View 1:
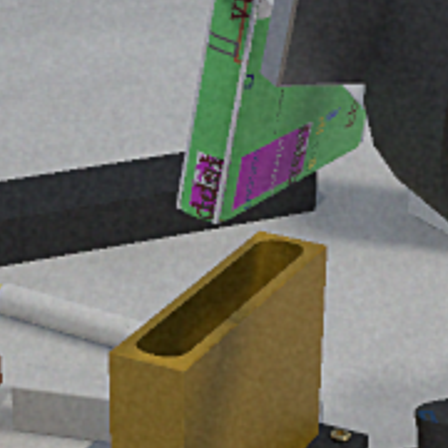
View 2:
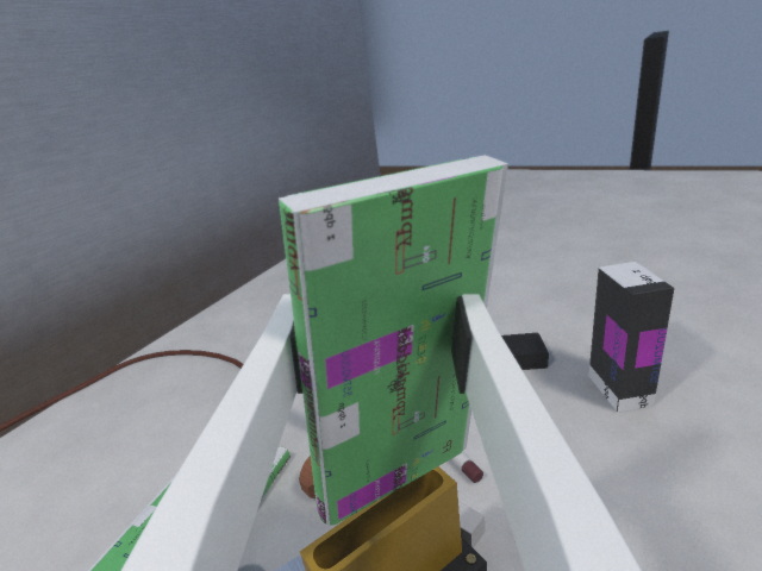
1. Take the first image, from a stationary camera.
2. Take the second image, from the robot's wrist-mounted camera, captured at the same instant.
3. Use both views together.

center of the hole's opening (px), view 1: (224, 294)
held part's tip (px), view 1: (273, 173)
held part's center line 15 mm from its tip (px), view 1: (286, 108)
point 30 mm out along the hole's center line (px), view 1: (226, 169)
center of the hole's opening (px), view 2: (381, 514)
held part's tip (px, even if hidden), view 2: (394, 476)
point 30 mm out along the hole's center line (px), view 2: (373, 466)
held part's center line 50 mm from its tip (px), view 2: (397, 386)
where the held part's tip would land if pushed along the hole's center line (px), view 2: (402, 523)
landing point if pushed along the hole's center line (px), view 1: (269, 296)
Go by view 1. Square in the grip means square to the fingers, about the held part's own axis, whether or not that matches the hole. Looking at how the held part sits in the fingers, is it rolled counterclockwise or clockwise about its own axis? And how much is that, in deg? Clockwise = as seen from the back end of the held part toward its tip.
counterclockwise, 32°
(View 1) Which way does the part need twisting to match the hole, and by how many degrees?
Counterclockwise, 4°
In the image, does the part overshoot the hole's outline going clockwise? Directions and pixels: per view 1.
Yes.
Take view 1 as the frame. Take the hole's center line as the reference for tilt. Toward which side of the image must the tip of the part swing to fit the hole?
Right
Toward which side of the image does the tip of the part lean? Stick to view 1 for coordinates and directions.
Left
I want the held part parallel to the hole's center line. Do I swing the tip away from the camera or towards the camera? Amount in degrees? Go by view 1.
towards, 1°
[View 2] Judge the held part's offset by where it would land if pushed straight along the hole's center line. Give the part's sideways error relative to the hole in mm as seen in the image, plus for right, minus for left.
+8.1 mm
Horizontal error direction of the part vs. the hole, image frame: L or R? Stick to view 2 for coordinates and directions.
R
